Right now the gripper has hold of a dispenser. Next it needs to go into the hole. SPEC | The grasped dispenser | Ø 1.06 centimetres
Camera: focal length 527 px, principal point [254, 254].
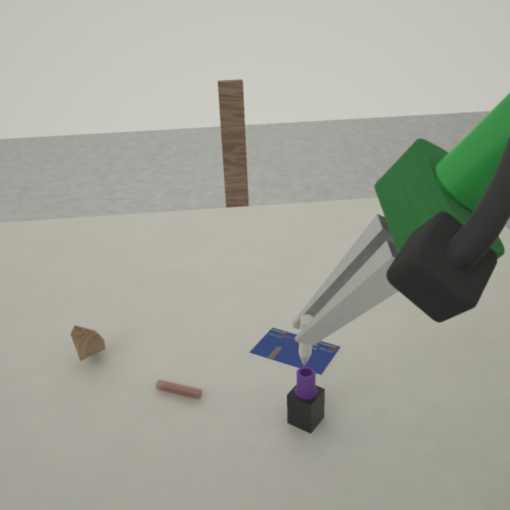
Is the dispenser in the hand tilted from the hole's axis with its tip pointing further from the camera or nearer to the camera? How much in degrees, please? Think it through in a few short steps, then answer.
If it were straight, the dispenser would be seen about 52° from end-on
It's seen about 30° from end-on
Its top leans 52 - 30 = 22° nearer to the camera, so its tip points further from the camera
So: further, 22 deg
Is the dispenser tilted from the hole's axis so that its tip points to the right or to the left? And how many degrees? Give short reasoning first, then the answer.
Tip at [304, 364]
50 mm back along its center line: [306, 332]
If it were straight, that would be at [304, 315]
The difference has a component of 2.2 px to the right
At about 1.22 px/mm, that's 2.2 / 1.22 = 1.8 mm
Its top leans asin(1.8 / 50) = 2° that way, so its tip points to the left
So: left, 2 deg
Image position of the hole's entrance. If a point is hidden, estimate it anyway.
[306, 372]
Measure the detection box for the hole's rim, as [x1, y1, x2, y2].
[299, 368, 312, 376]
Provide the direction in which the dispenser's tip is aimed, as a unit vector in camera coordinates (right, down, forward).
[0.03, 0.66, 0.75]
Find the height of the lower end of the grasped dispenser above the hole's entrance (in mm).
5.7 mm
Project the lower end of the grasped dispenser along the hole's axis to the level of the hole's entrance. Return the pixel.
[304, 369]
